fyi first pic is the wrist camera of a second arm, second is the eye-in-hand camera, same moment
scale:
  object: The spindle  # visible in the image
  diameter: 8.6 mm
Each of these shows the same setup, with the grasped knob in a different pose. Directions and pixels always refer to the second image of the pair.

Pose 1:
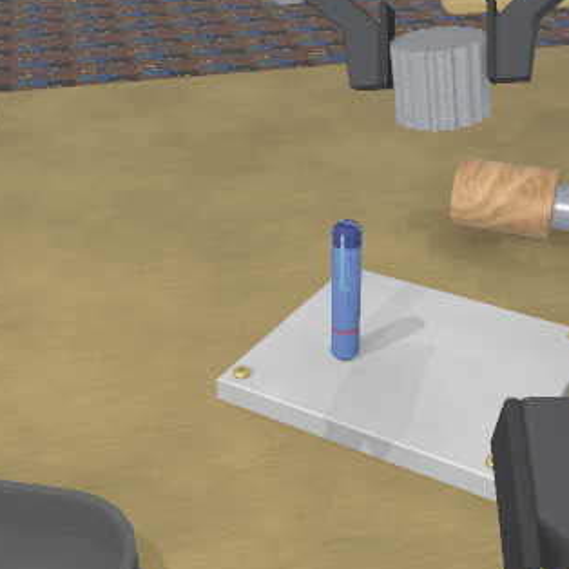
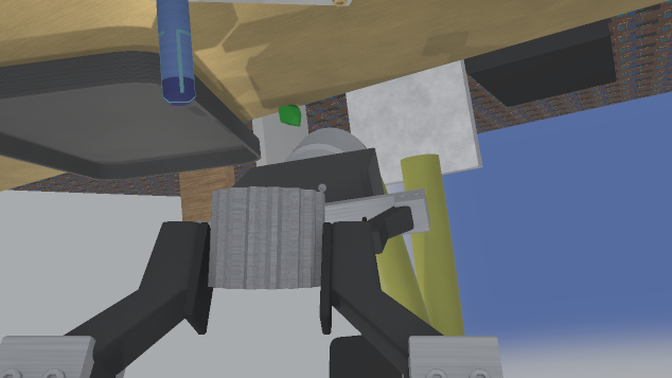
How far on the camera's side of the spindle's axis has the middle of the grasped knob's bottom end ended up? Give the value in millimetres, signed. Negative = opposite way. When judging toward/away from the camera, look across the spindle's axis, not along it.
18.8
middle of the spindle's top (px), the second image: (179, 103)
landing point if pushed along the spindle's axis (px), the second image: (257, 75)
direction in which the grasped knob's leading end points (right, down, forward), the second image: [0.00, -0.98, 0.18]

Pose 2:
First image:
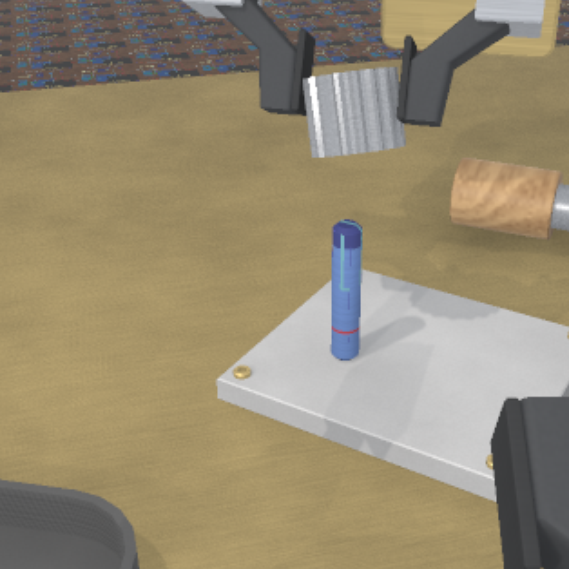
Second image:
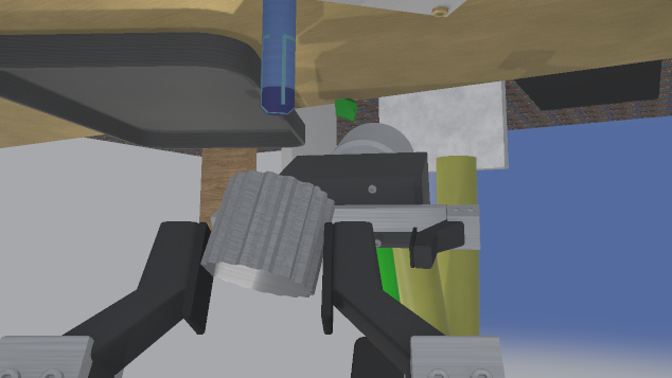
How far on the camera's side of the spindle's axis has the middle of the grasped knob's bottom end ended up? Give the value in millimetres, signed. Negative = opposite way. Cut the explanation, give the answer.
3.7
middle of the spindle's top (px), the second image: (277, 113)
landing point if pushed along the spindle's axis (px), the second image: (284, 110)
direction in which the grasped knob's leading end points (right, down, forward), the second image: [0.20, -0.88, 0.44]

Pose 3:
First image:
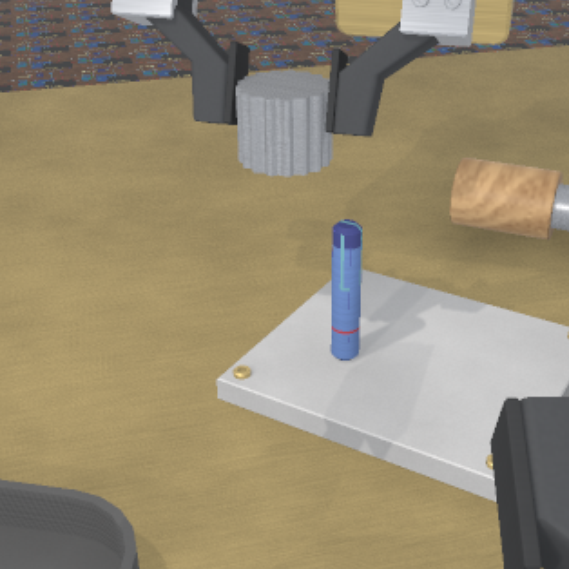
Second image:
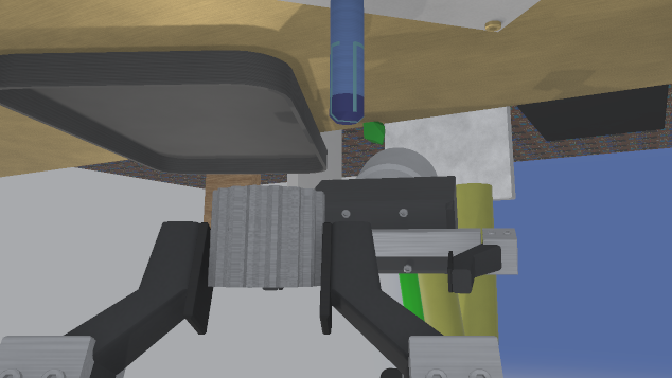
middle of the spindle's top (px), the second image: (346, 122)
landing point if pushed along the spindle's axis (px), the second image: (272, 120)
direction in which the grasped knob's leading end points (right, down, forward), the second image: [0.00, -0.98, 0.21]
